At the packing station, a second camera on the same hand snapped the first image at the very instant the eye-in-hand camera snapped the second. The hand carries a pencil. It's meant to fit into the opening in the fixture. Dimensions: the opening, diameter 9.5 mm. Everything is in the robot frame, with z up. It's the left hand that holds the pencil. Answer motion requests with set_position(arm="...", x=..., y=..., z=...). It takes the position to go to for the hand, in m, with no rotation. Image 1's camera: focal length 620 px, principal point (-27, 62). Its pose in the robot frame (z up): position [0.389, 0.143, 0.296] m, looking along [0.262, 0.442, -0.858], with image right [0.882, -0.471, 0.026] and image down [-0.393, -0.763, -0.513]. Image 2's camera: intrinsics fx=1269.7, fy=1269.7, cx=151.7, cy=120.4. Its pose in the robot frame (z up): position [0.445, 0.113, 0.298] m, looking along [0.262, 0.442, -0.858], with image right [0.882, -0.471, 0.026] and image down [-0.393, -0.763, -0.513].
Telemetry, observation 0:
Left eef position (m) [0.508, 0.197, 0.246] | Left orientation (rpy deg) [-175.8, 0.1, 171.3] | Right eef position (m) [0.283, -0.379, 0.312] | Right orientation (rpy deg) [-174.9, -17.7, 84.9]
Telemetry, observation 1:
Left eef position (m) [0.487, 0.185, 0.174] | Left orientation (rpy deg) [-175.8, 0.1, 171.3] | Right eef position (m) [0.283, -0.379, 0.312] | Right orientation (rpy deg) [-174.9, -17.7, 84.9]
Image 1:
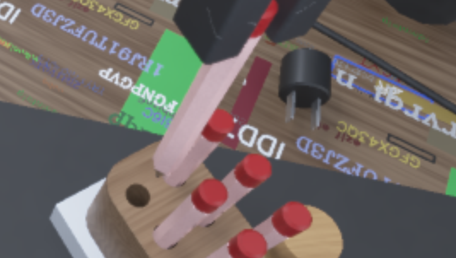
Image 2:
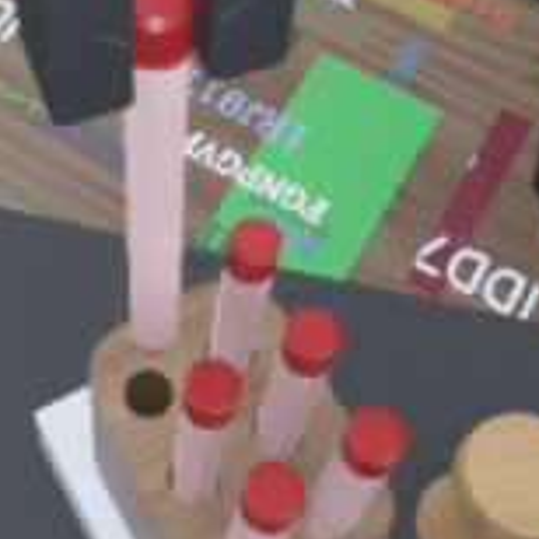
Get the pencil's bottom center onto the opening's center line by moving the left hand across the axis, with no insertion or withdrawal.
set_position(arm="left", x=0.487, y=0.186, z=0.174)
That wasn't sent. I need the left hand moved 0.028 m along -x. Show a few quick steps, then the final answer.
Now at [0.487, 0.185, 0.174]
Move by [-0.028, 0.000, 0.000]
x: 0.487 - 0.028 = 0.459
y: 0.185 + 0.000 = 0.185
z: 0.174 + 0.000 = 0.174
Answer: set_position(arm="left", x=0.459, y=0.185, z=0.174)
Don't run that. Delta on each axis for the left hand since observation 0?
[-0.021, -0.012, -0.072]
